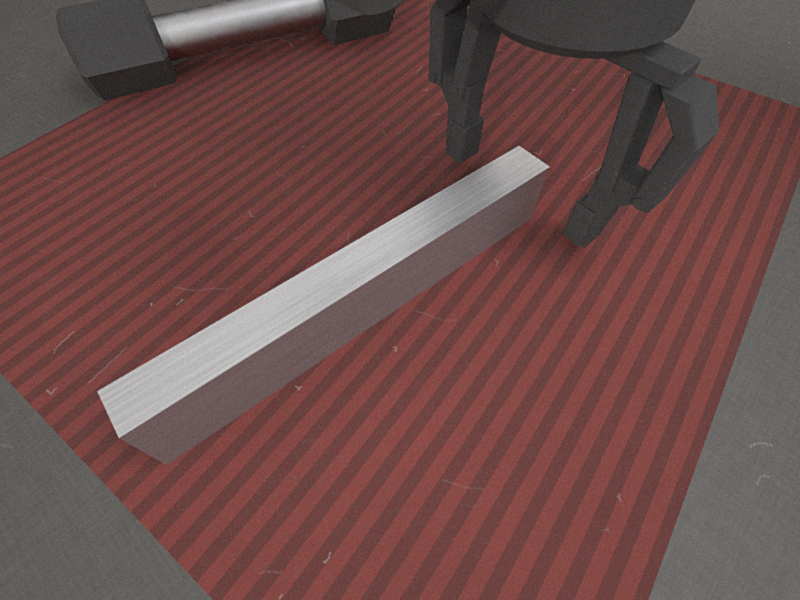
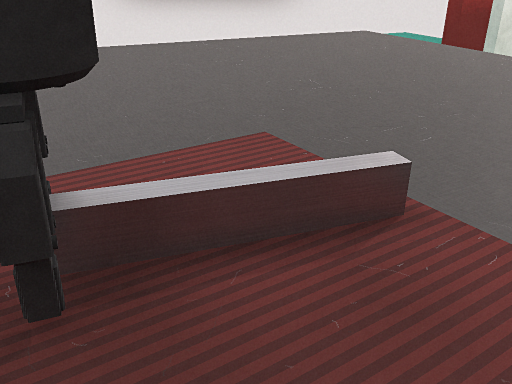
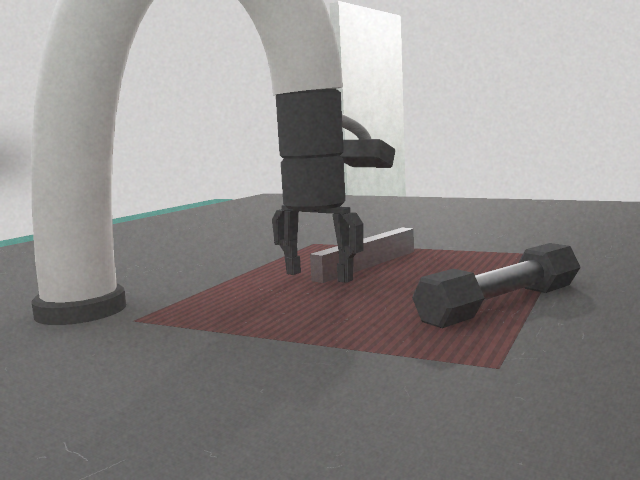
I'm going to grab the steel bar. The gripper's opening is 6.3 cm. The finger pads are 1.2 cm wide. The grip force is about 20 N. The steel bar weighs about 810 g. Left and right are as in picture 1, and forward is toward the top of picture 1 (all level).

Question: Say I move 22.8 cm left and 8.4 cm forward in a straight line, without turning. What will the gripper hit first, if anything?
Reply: The steel bar
